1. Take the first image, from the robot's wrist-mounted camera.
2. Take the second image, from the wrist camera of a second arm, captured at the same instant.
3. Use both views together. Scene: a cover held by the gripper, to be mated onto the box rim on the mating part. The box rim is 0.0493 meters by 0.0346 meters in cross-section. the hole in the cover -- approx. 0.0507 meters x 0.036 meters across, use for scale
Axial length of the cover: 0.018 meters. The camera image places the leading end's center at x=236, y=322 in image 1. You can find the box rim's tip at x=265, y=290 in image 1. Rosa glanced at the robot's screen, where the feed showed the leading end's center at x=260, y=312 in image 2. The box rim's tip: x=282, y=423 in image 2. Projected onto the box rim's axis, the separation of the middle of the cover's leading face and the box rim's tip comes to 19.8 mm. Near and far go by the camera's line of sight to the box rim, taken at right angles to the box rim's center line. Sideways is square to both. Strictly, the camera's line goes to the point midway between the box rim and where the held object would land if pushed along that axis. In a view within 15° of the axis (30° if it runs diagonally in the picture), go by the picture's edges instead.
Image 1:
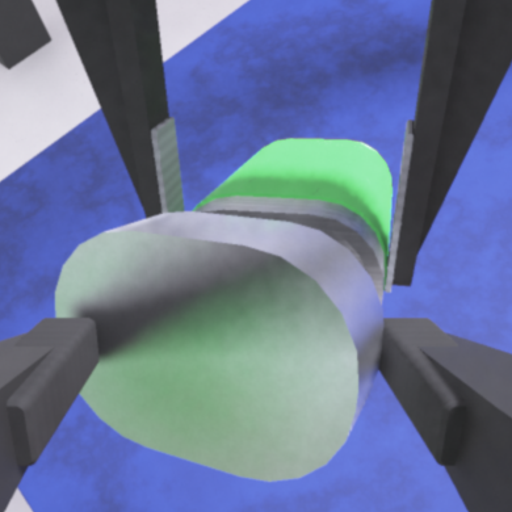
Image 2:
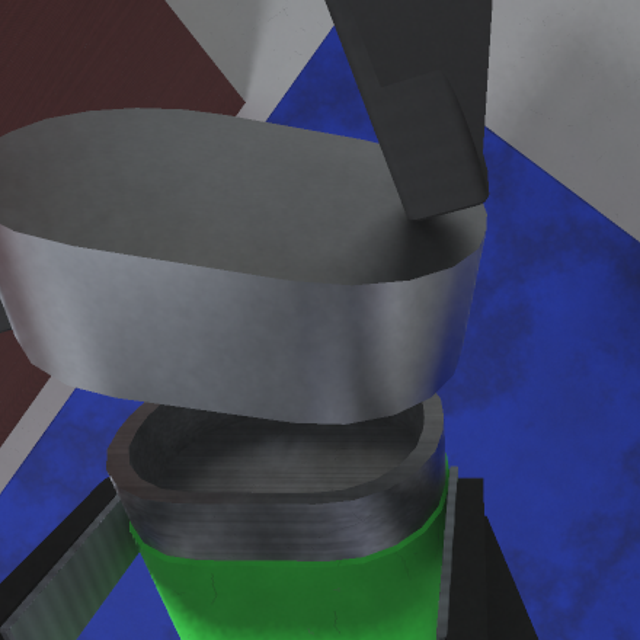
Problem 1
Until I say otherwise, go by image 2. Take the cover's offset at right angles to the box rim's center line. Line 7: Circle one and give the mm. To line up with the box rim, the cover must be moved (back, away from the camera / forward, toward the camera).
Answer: Back, away from the camera, 2.4 mm
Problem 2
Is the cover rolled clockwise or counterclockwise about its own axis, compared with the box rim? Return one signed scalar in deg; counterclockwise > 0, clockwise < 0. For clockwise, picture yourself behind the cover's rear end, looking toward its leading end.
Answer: 0
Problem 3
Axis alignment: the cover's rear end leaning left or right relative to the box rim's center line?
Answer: right
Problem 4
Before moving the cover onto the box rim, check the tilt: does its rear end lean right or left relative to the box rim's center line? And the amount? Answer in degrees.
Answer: right, 7 deg
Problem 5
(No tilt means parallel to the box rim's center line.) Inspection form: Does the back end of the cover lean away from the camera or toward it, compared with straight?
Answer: The back end leans 9° toward the camera.
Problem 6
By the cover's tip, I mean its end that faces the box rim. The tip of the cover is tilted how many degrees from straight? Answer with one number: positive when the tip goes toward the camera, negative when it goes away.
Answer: -9°
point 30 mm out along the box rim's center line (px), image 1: x=229, y=361
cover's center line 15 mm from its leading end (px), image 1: x=197, y=354
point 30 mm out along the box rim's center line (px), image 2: x=237, y=231
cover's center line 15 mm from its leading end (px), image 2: x=253, y=204
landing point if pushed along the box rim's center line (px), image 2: x=287, y=431
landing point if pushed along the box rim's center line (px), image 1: x=260, y=281
